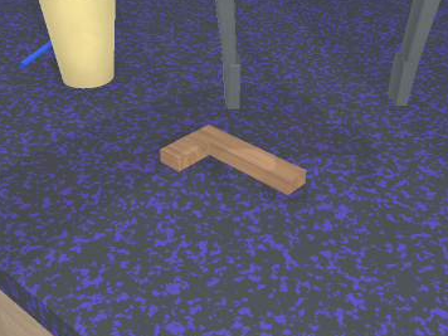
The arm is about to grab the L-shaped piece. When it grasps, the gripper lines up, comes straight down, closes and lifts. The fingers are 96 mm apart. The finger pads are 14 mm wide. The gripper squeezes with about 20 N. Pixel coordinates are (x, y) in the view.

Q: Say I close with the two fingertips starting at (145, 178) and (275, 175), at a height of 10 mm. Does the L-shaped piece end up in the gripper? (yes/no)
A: no
